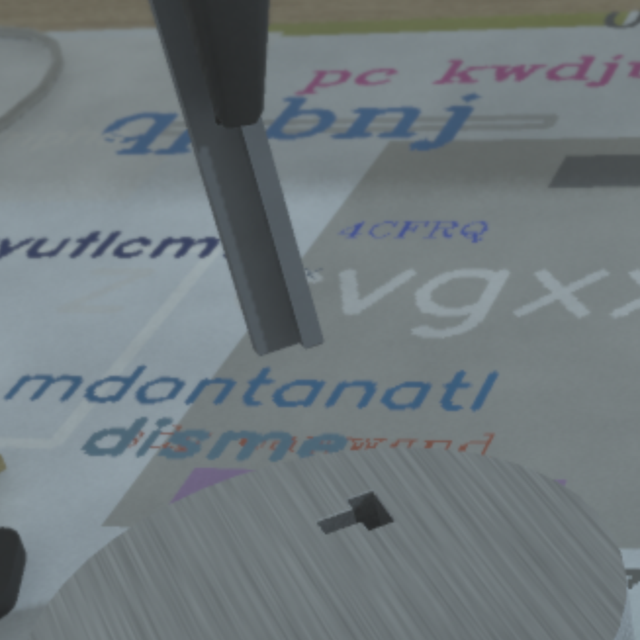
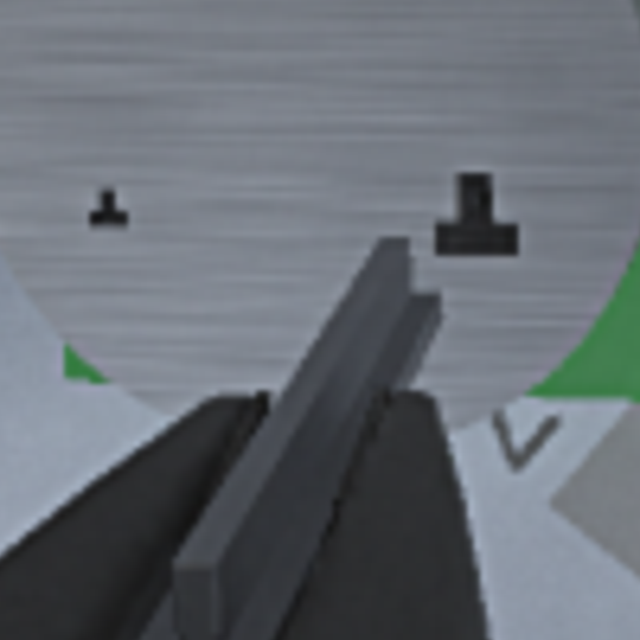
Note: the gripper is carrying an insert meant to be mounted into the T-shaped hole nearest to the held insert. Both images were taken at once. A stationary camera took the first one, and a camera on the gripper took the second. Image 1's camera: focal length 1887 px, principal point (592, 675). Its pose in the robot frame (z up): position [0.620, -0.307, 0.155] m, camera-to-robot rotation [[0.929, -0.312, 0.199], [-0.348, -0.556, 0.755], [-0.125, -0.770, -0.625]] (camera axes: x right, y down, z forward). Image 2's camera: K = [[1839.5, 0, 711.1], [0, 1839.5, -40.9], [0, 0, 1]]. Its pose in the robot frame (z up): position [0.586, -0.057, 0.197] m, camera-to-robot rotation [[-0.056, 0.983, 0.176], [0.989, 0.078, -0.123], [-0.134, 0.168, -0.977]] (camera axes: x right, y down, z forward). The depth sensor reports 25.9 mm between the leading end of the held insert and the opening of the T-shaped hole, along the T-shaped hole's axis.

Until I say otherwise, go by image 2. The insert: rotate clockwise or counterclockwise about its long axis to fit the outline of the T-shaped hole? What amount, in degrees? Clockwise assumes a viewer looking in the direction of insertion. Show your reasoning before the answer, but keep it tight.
Across its leading end, its midline runs from (355, 277) to (441, 275)
Matched to the T-shaped hole, that would run from (355, 277) to (441, 276)
So it's rolled about 0°
Final answer: 0 degrees

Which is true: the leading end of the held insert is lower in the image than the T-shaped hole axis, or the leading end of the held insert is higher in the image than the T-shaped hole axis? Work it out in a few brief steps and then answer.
Leading end at (398, 276), T-shaped hole at (474, 215)
Gap along the axis ≈ 25.9 mm
Pushed straight in, it lands at (475, 190)
Its miss has a component of 25.5 px toward the top of the picture
Scale that way ≈ 9.55 px/mm
Offset = 25.5 / 9.55 = 2.7 mm
Final answer: Higher

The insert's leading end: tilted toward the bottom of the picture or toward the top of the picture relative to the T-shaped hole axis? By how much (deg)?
Down, 1 degree
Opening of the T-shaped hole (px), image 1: (352, 516)
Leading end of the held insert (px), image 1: (286, 344)
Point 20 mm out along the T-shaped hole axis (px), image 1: (318, 381)
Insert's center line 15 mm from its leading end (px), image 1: (251, 225)
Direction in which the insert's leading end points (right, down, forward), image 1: [0.18, 0.82, 0.54]
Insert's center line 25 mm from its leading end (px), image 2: (334, 388)
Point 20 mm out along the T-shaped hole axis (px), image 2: (417, 282)
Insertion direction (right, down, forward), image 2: [0.13, -0.17, 0.98]
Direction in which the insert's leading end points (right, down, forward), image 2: [0.02, -0.16, 0.99]
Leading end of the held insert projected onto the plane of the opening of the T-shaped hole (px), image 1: (332, 522)

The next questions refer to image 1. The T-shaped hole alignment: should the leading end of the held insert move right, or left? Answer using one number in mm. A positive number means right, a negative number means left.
2.7
